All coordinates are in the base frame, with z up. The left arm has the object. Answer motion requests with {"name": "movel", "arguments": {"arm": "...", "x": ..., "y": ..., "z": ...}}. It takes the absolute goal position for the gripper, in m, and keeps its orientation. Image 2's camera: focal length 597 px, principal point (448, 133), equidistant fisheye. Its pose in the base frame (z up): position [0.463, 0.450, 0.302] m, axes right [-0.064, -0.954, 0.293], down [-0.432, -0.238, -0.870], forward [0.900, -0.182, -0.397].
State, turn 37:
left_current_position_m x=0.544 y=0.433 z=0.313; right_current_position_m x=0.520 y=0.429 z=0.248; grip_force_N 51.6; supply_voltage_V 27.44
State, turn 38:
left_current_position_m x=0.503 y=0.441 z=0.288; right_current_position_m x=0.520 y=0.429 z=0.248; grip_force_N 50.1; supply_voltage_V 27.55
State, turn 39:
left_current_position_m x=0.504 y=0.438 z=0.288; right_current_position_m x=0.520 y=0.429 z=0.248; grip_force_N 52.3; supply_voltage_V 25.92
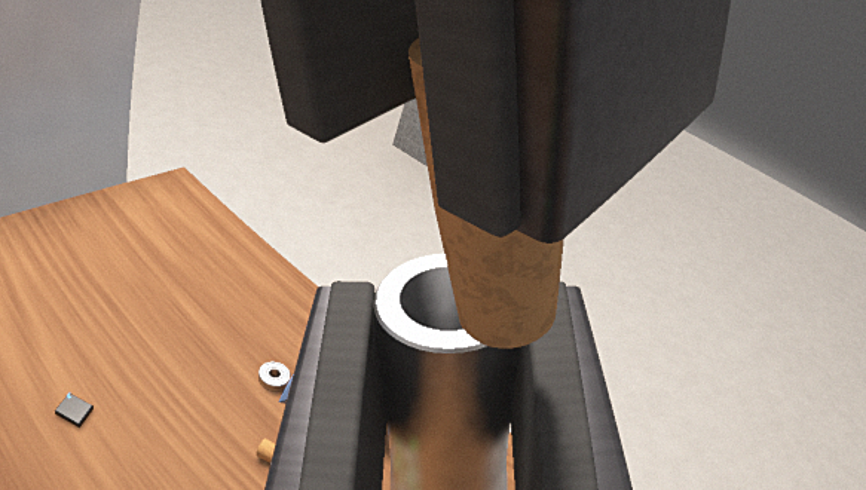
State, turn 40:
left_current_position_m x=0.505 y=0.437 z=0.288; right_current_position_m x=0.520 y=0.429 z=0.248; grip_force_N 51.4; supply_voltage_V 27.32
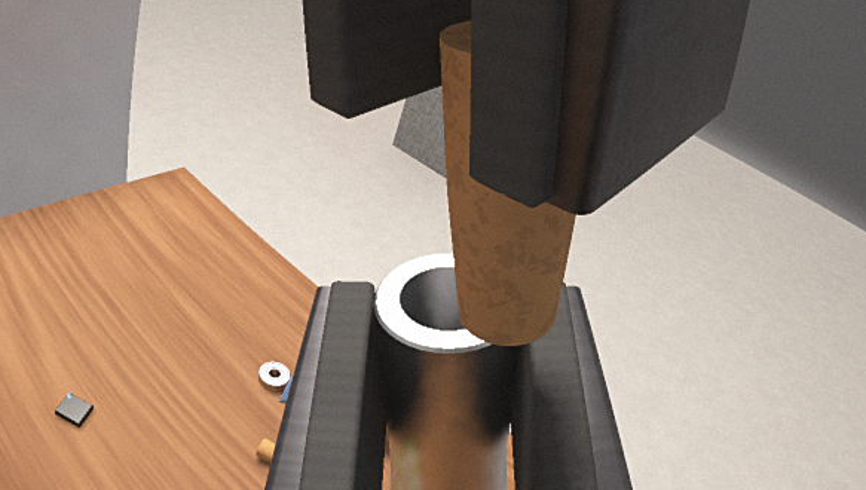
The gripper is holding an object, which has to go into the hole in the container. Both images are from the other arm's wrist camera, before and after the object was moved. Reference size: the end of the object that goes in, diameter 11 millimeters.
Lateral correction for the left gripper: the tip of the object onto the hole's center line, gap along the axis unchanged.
{"name": "movel", "arguments": {"arm": "left", "x": 0.516, "y": 0.442, "z": 0.287}}
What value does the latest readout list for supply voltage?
27.32 V
